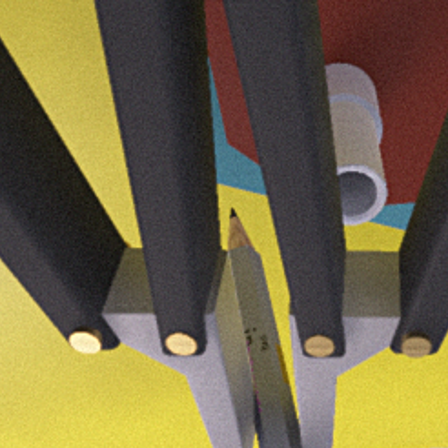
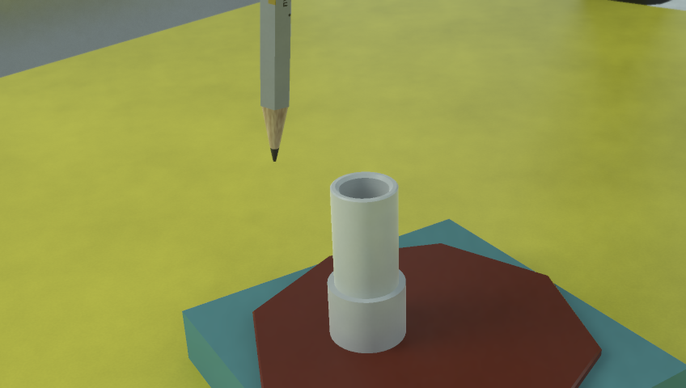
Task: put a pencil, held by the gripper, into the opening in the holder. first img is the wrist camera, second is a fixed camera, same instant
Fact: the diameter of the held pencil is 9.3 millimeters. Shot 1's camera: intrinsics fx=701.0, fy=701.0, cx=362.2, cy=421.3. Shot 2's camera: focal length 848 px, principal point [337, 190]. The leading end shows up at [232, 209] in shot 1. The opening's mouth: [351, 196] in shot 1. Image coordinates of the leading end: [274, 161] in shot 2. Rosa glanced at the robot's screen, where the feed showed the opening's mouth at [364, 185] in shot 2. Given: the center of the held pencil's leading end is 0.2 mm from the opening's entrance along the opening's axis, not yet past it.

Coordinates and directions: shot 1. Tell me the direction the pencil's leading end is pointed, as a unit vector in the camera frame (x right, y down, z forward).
[-0.23, -0.81, 0.54]
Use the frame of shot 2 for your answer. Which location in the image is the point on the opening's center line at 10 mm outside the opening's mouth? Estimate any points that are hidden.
[363, 152]
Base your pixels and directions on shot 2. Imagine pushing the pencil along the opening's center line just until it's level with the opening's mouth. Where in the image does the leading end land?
[274, 161]
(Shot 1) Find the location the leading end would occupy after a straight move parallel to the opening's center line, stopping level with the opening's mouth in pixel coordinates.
[232, 208]
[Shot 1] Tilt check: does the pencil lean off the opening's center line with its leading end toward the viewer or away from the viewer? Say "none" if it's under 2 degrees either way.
toward
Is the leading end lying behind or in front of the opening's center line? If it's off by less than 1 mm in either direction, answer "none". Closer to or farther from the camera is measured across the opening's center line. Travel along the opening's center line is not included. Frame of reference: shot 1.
behind
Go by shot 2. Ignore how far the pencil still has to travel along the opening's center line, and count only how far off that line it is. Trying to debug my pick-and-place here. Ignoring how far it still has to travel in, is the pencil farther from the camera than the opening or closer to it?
Farther
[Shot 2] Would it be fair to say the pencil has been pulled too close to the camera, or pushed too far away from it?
pushed
